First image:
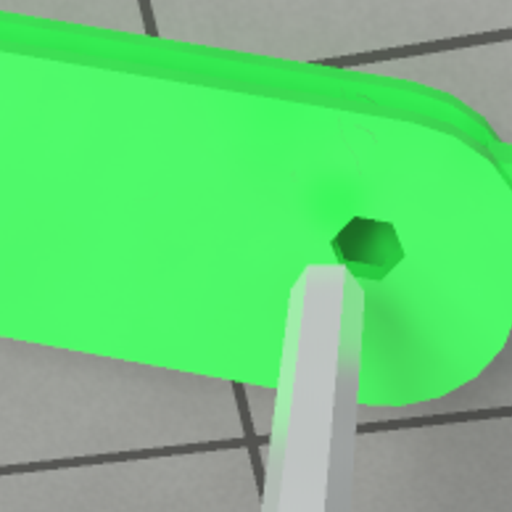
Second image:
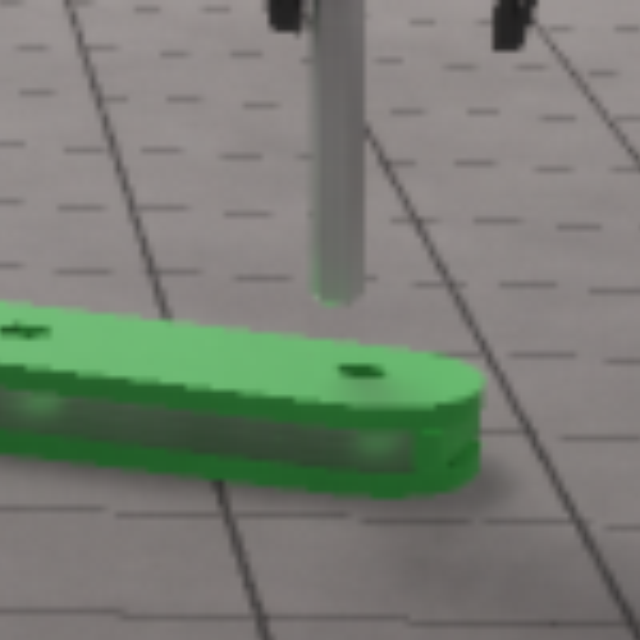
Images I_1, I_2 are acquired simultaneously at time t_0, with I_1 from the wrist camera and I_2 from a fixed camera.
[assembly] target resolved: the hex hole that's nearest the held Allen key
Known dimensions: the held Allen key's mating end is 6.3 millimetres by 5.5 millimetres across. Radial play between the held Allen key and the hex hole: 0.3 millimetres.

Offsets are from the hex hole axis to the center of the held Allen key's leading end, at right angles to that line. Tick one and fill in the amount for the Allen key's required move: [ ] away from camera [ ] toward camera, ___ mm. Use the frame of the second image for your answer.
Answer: Toward camera, 1 mm
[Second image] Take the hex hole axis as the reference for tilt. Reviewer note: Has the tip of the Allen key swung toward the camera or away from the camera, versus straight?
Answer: The tip has swung 9.9° away from the camera.
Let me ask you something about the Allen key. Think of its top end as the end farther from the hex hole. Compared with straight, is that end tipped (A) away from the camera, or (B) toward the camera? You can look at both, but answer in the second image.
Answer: B
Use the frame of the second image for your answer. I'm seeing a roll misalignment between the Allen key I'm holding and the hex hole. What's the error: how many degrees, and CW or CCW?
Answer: 10.4° CCW
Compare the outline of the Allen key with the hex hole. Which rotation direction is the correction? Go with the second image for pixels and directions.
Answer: Clockwise
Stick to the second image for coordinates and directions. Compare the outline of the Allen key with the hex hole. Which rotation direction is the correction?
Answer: Clockwise
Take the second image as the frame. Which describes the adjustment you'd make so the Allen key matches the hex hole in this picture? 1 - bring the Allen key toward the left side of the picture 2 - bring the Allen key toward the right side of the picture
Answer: 2
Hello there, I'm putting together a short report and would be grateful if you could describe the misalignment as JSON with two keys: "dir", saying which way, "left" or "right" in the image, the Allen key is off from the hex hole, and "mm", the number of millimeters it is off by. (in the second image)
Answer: {"dir": "left", "mm": 3}
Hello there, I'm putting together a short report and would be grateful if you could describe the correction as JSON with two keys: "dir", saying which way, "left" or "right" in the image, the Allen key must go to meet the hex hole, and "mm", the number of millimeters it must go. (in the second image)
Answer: {"dir": "right", "mm": 3}
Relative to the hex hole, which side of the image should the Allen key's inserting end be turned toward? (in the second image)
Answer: Left
